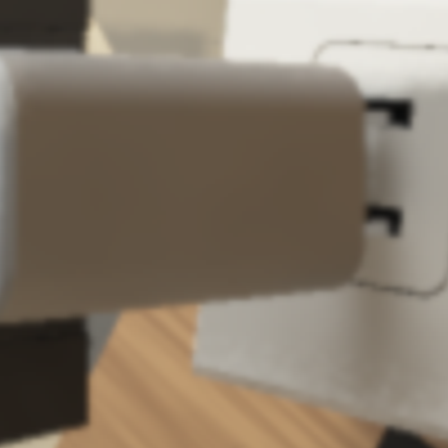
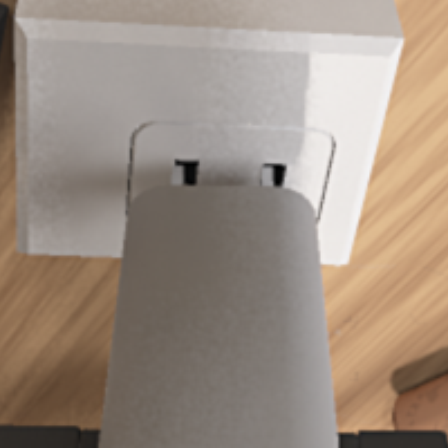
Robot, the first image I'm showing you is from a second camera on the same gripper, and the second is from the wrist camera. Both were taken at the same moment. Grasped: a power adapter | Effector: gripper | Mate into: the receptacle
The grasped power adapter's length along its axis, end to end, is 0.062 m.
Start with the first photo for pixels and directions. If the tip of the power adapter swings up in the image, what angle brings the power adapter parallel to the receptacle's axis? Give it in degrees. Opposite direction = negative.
-2.5
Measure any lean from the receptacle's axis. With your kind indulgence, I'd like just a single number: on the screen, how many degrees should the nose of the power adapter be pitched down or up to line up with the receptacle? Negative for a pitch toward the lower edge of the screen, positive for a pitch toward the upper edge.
-2.5°
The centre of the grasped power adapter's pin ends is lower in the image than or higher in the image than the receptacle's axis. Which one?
Lower
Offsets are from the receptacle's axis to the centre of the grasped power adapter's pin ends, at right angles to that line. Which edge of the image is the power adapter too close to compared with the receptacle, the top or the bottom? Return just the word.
bottom
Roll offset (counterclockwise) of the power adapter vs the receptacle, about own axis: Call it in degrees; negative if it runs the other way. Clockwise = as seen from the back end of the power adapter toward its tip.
4.9
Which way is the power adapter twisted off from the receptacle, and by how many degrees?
Counterclockwise, 4.9°
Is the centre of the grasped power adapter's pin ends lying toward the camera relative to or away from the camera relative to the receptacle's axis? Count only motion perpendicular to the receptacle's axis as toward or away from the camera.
Away
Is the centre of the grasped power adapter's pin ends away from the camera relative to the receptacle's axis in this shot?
Yes
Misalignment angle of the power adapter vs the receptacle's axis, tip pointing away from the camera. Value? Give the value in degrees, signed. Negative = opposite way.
-6.8
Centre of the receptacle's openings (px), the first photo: [378, 165]
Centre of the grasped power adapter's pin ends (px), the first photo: [369, 173]
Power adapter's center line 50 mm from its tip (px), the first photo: [26, 182]
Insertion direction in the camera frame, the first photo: [0.75, 0.04, 0.66]
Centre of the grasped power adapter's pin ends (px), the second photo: [222, 181]
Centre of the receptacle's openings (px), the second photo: [228, 181]
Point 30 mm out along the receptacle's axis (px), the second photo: [237, 369]
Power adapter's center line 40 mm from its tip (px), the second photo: [219, 425]
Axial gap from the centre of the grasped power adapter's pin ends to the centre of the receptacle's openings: 0.08 cm
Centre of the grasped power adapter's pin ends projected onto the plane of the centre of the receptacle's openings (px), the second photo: [221, 177]
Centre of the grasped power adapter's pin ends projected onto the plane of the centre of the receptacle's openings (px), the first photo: [372, 173]
